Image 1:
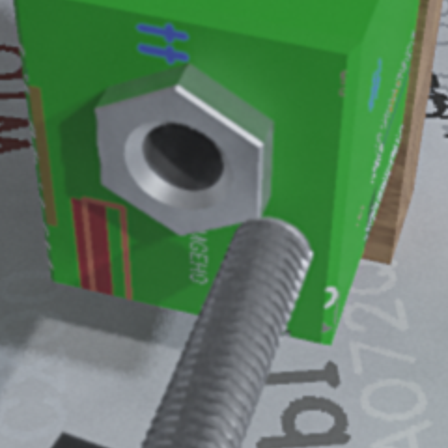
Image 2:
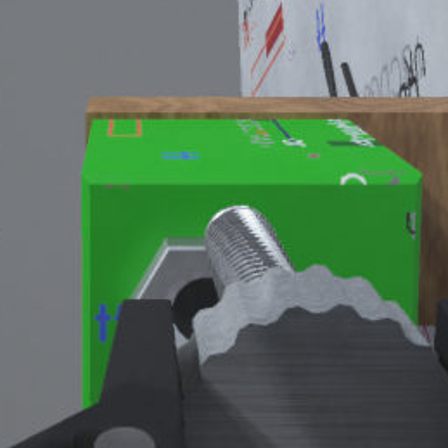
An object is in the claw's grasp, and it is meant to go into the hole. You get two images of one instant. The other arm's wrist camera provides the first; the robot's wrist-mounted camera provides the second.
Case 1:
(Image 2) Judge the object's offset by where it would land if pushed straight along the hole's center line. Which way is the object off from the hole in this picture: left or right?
right
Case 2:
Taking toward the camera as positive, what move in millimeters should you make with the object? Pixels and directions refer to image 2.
-14.7 mm
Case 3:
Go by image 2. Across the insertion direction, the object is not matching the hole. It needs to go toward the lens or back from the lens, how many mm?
Back from the lens, 14.7 mm.
